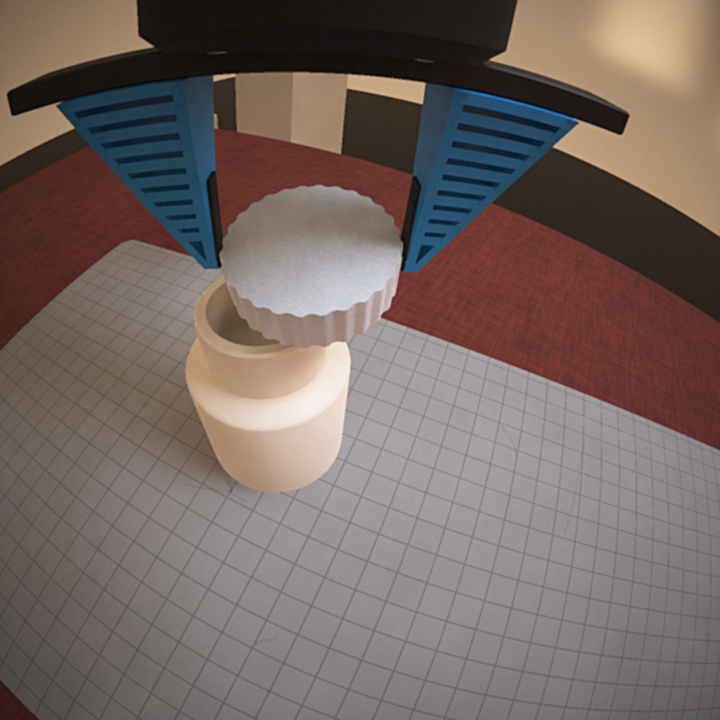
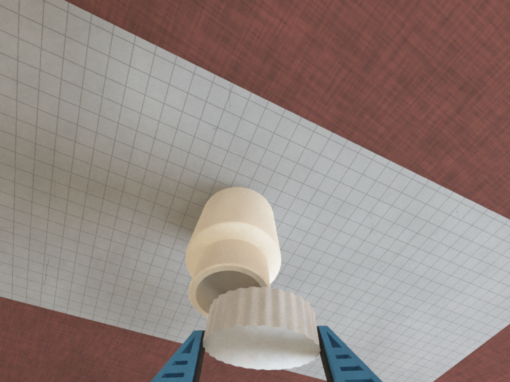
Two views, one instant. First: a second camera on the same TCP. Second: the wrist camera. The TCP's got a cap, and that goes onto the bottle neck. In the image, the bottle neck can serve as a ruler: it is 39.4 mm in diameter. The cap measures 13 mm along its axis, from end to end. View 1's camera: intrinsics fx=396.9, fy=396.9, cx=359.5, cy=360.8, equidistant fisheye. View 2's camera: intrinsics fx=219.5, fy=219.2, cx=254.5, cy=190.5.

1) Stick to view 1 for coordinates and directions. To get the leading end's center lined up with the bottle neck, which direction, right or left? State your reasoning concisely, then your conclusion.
Leading end at (313, 275), bottle neck at (261, 304)
Gap along the axis ≈ 10.3 mm
Pushed straight on, it lands at (312, 304)
Its miss has a component of 51.5 px right
Scale that way ≈ 3.51 px/mm
Offset = 51.5 / 3.51 = 14.7 mm
So: left
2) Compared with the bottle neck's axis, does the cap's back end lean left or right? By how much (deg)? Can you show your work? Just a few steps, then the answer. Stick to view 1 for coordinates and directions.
Leading end at (313, 275)
10 mm back along its center line: (311, 249)
If it were straight, that would be at (314, 243)
The difference has a component of 3.6 px left
At about 4.0 px/mm, that's 3.6 / 4.0 = 0.9 mm
Its back end leans asin(0.9 / 10) = 5° that way, so its leading end points right
So: left, 5 degrees
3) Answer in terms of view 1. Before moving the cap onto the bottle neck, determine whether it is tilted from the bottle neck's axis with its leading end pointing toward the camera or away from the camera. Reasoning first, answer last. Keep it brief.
Leading end at (313, 275)
10 mm back along its center line: (311, 249)
If it were straight, that would be at (314, 243)
The difference has a component of 4.7 px toward the camera
At about 2.18 px/mm, that's 4.7 / 2.18 = 2.2 mm
Its back end leans asin(2.2 / 10) = 13° that way, so its leading end points away from the camera
So: away
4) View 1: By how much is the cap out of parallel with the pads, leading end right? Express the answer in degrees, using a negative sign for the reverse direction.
+4
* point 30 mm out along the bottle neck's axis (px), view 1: (253, 210)
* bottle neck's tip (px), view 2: (229, 296)
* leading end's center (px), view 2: (261, 314)
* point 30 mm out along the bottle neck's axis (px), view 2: (221, 368)
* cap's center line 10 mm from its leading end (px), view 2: (260, 341)
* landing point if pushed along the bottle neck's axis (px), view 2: (260, 295)
